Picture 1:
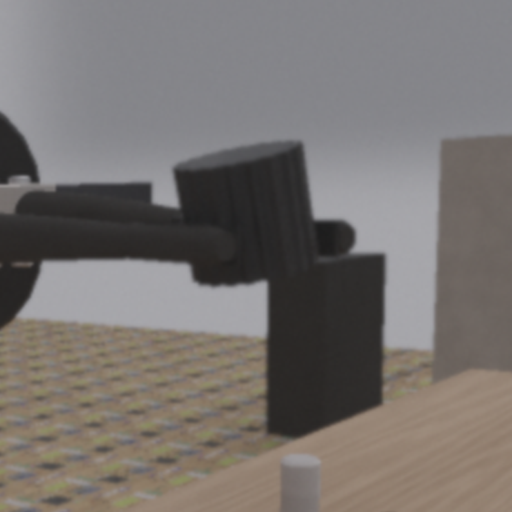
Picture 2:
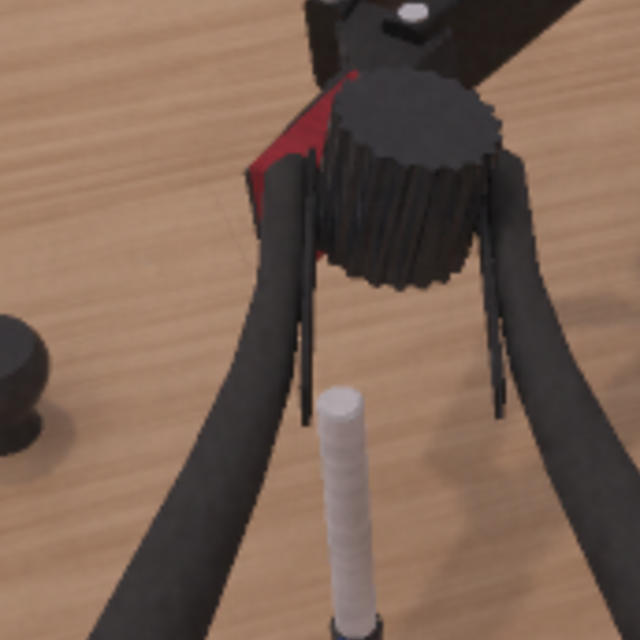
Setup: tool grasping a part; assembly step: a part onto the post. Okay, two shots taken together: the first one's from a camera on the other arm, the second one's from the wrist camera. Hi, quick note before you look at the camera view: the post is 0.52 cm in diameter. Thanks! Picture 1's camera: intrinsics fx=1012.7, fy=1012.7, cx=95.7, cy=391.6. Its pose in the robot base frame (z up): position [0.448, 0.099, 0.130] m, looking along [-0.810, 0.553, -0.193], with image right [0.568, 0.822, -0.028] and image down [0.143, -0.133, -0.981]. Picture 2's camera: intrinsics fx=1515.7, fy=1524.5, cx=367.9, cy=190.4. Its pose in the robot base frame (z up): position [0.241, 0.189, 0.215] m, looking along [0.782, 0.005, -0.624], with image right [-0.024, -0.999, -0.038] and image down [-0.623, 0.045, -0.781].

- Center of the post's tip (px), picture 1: (300, 457)
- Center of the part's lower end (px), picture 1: (254, 268)
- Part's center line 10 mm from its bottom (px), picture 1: (242, 190)
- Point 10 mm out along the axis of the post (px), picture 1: (301, 383)
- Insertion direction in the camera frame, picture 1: [0.03, 0.98, 0.19]
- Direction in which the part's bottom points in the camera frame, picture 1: [0.20, 0.93, 0.31]
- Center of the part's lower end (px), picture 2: (389, 235)
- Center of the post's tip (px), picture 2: (340, 401)
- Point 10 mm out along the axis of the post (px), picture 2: (335, 334)
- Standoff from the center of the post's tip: 25.1 mm
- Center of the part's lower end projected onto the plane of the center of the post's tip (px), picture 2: (396, 414)
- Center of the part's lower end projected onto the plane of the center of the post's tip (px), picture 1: (254, 462)

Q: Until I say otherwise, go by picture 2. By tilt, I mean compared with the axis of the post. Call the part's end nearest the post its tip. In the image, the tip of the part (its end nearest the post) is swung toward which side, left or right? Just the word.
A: left

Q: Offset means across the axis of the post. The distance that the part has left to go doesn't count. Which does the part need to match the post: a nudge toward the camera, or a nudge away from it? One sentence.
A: It needs a nudge away from the camera.

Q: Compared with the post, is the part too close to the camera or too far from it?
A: Too close
